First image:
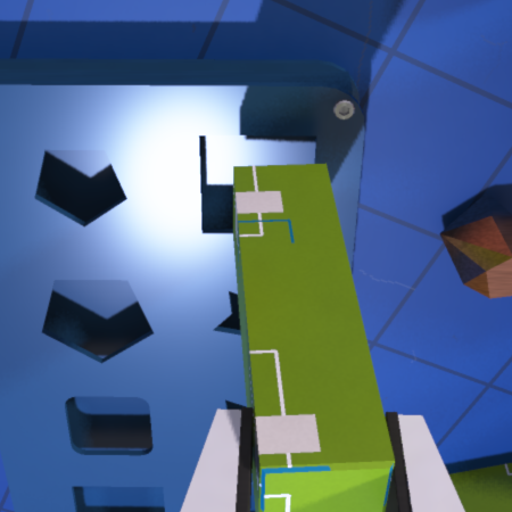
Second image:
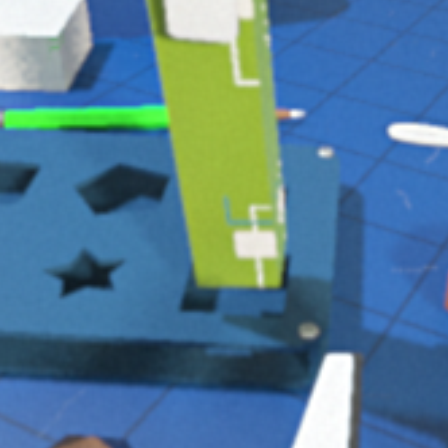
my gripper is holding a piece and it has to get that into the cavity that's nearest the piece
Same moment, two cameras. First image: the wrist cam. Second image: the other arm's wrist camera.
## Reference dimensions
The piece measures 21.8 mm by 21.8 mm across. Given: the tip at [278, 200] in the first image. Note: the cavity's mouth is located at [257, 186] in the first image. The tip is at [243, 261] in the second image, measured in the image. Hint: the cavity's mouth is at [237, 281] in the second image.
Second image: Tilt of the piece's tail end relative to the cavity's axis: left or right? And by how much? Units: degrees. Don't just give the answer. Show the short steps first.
Tip at [243, 261]
50 mm back along its center line: [223, 102]
If it were straight, that would be at [239, 96]
The difference has a component of 16.6 px left
At about 4.19 px/mm, that's 16.6 / 4.19 = 4.0 mm
Its tail end leans asin(4.0 / 50) = 5° that way, so its tip points right
Answer: left, 5 degrees
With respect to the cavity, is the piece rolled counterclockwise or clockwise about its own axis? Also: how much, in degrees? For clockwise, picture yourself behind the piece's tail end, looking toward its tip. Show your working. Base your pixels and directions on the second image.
Across its tip, its midline runs from [207, 261] to [280, 261]
Matched to the cavity, that would run from [207, 261] to [280, 261]
So it's rolled about 0°
Answer: 0 degrees
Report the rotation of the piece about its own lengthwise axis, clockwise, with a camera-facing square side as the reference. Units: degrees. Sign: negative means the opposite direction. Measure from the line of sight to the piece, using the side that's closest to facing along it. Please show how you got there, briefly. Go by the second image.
Across its tip, its midline runs from [207, 261] to [280, 261]
Square to the camera, that would run from [207, 266] to [280, 256]
So it's rolled about 12° clockwise
Answer: 12
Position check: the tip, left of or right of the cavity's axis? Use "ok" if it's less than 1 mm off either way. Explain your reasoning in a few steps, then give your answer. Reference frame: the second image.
Tip at [243, 261], cavity at [237, 281]
Gap along the axis ≈ 11.2 mm
Pushed straight in, it lands at [244, 293]
Its miss has a component of 7.0 px right
Scale that way ≈ 3.52 px/mm
Offset = 7.0 / 3.52 = 2.0 mm
Answer: right
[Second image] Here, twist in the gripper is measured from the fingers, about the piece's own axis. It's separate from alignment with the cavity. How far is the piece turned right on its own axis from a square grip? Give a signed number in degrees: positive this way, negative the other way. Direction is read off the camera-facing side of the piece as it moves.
0
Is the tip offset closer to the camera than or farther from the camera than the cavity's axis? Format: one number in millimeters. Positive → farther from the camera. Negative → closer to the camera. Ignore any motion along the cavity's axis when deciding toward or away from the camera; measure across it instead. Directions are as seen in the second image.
-5.4
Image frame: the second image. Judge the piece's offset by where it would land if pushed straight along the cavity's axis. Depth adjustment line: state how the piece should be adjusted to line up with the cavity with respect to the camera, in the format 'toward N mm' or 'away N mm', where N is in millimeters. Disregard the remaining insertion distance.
away 5.4 mm
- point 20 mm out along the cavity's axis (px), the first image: [257, 230]
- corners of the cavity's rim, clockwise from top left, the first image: [198, 135], [316, 136], [311, 234], [201, 233]
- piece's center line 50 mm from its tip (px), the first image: [300, 347]
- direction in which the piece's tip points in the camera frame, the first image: [-0.05, -0.66, 0.75]
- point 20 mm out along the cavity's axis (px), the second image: [235, 224]
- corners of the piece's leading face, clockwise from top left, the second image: [213, 238], [283, 238], [276, 286], [201, 286]
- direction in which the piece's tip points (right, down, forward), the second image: [0.02, 0.78, 0.63]
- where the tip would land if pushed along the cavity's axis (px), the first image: [277, 177]
